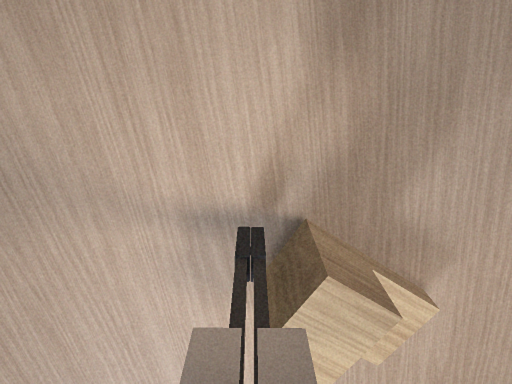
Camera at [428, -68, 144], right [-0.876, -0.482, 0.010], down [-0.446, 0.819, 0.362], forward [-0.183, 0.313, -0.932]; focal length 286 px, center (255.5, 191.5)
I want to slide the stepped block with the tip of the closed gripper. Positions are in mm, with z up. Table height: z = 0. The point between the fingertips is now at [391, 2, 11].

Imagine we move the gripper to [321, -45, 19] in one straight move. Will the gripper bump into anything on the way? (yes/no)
yes
